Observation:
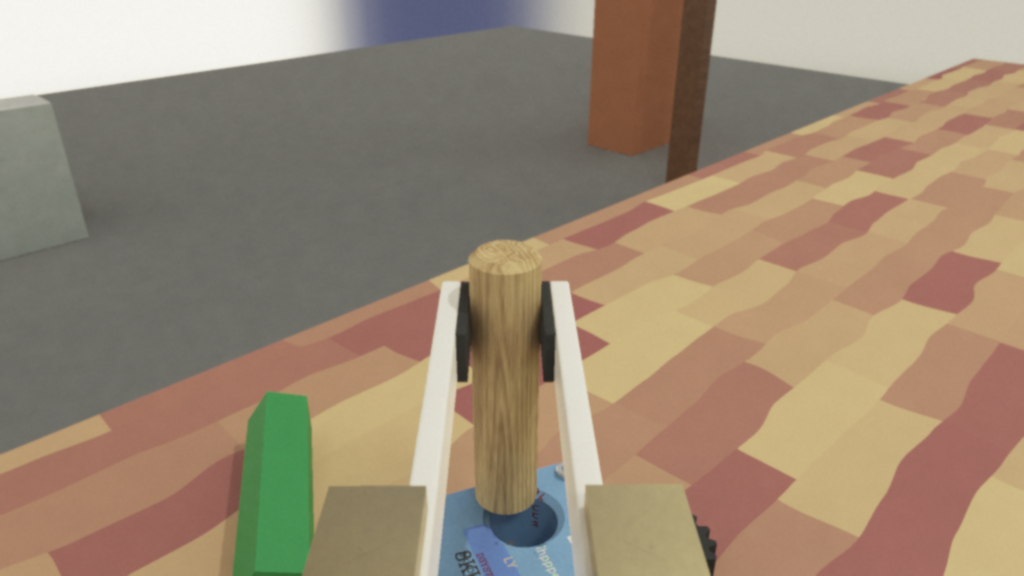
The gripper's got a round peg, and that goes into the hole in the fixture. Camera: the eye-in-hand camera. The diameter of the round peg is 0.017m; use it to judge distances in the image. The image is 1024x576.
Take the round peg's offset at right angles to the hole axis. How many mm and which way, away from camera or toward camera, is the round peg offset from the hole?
7.2 mm away from the camera.
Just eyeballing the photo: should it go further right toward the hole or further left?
It should go further right.
